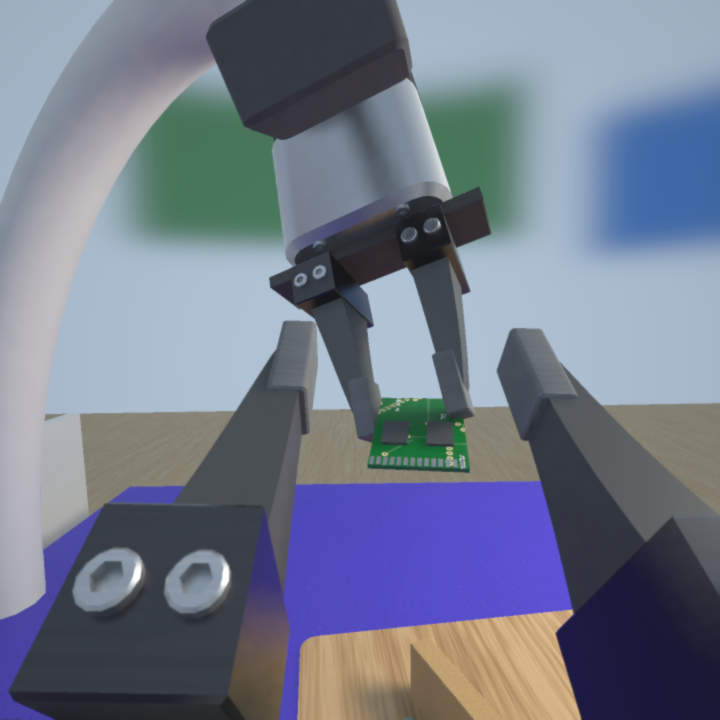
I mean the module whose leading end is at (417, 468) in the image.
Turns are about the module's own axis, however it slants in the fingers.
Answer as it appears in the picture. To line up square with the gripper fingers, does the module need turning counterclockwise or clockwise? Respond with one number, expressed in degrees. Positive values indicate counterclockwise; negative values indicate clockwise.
19.6
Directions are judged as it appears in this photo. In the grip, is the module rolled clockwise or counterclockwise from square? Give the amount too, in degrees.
Clockwise, 19.6°
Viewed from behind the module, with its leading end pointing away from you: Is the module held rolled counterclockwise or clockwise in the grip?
Counterclockwise
